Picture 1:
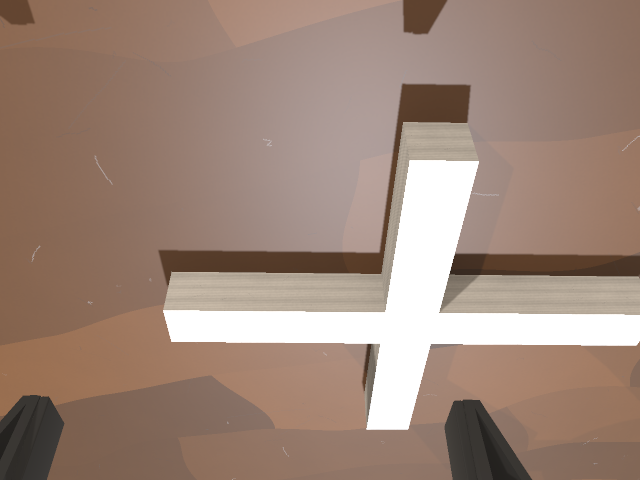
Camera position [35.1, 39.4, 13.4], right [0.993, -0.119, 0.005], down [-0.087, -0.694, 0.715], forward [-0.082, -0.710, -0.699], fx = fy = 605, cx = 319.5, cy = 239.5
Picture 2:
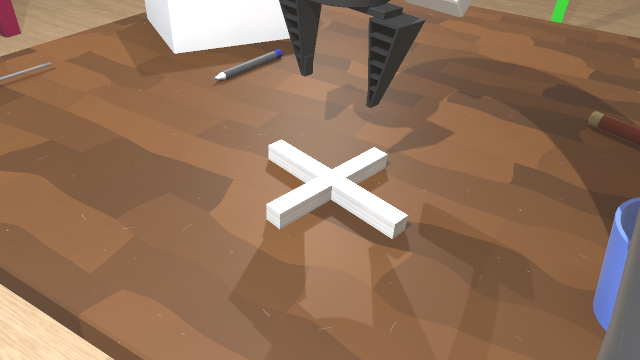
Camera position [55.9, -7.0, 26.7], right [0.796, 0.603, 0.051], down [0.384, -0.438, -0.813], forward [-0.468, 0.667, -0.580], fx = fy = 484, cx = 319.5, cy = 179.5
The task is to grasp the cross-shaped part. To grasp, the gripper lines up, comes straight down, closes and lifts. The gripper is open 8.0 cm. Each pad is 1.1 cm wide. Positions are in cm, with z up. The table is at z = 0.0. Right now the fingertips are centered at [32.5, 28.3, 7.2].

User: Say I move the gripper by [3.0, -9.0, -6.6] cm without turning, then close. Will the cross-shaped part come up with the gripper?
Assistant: Yes.
